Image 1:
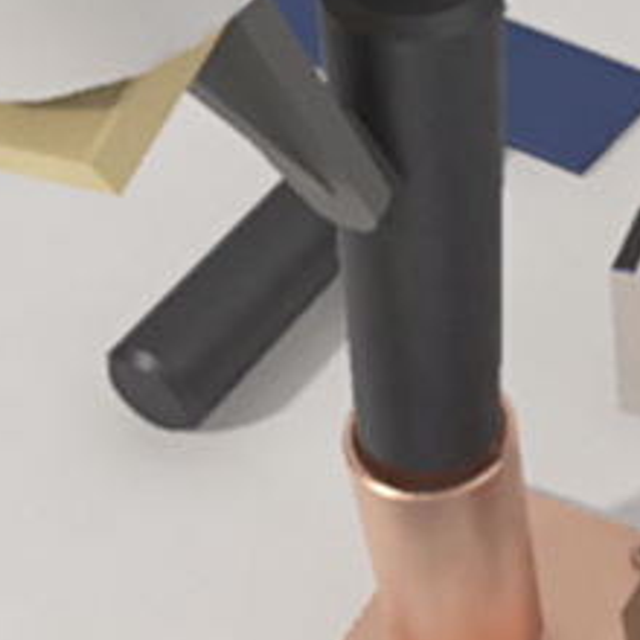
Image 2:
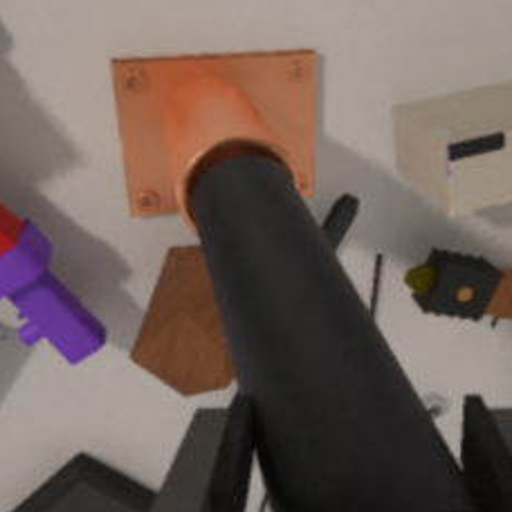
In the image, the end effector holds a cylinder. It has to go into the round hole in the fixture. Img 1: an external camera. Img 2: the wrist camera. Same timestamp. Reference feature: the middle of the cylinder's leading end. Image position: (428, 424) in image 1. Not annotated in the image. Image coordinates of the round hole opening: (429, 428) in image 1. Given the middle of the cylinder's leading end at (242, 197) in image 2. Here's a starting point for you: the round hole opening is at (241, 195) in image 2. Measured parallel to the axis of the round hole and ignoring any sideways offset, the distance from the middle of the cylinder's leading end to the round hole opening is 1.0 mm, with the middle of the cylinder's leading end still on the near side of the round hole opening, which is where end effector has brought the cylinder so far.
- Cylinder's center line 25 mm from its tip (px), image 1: (424, 307)
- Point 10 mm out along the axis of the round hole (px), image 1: (420, 383)
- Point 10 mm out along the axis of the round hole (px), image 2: (250, 216)
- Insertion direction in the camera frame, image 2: [-0.29, -0.39, 0.87]
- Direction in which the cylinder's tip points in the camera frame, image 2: [-0.31, -0.47, 0.82]
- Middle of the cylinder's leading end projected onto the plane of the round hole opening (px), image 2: (241, 195)
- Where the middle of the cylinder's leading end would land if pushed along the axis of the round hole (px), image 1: (429, 428)
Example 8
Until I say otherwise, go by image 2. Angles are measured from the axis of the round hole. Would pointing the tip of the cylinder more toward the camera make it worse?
Yes
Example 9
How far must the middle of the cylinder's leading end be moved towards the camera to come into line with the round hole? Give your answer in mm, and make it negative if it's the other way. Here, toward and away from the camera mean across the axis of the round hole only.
0
